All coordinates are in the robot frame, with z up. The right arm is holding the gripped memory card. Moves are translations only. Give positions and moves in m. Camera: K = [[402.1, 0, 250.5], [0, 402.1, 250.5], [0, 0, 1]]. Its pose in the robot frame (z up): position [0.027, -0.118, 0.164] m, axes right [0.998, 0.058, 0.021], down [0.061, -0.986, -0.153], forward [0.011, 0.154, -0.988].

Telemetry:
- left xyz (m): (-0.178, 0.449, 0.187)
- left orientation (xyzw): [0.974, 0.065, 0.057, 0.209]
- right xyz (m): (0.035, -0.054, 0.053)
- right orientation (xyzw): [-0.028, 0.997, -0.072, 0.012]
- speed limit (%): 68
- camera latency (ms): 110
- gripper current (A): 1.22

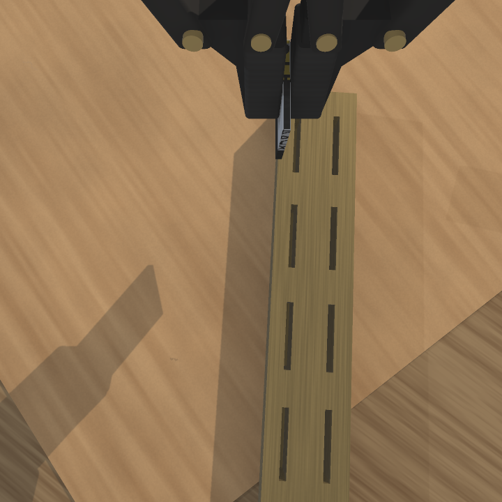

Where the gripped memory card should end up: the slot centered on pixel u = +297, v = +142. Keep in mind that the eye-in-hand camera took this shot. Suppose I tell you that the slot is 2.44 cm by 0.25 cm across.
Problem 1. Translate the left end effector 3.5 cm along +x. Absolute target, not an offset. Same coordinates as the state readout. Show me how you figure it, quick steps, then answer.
Now at (-0.178, 0.449, 0.187)
Move by (0.035, 0.000, 0.000)
x: -0.178 + 0.035 = -0.143
y: 0.449 + 0.000 = 0.449
z: 0.187 + 0.000 = 0.187
Final answer: (-0.143, 0.449, 0.187)
